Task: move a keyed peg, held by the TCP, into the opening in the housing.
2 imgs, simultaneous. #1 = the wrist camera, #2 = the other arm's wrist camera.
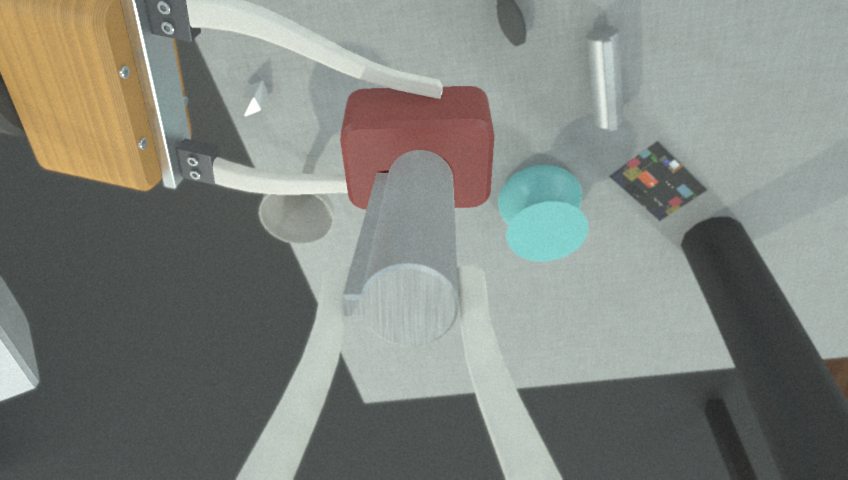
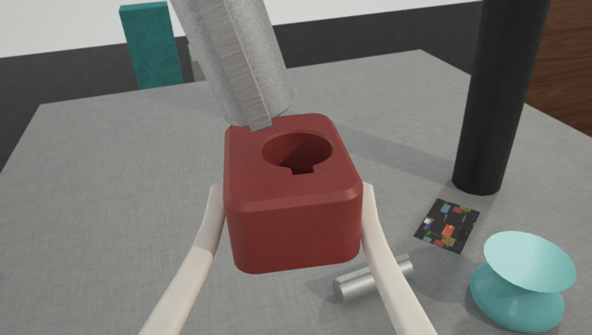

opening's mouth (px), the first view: (421, 178)
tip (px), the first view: (420, 180)
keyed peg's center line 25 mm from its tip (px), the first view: (417, 209)
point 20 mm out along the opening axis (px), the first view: (421, 210)
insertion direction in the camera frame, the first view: [-0.01, -0.67, 0.74]
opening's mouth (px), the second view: (296, 146)
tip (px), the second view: (260, 107)
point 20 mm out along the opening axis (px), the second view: (294, 93)
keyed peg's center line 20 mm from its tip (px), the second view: (237, 50)
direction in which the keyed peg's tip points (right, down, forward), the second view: [0.29, 0.77, 0.56]
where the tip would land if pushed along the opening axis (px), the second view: (264, 150)
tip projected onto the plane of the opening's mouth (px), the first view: (420, 155)
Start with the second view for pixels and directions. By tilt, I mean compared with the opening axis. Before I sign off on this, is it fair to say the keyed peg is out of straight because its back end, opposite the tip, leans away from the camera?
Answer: No
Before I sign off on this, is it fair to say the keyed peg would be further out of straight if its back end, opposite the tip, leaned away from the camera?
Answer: No
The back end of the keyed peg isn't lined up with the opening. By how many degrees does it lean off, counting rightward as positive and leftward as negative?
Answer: -15°
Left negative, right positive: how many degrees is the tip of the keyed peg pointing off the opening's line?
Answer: 15°
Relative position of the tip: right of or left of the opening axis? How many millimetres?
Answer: 11 mm left
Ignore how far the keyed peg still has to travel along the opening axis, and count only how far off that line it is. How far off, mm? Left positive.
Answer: 11 mm
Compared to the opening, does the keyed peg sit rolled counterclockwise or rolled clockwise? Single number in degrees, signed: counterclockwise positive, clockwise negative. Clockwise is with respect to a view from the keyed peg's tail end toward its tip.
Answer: -1
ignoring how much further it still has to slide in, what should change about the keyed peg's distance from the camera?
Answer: make it farther
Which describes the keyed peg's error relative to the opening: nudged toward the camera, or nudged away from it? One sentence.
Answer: It's nudged toward the camera.
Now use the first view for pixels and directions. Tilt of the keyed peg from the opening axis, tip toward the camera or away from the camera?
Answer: away
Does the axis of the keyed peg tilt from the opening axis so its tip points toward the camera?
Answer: no
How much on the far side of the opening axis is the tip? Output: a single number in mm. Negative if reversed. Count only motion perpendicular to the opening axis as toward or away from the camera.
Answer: -11
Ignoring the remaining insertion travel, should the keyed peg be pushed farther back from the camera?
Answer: Yes.
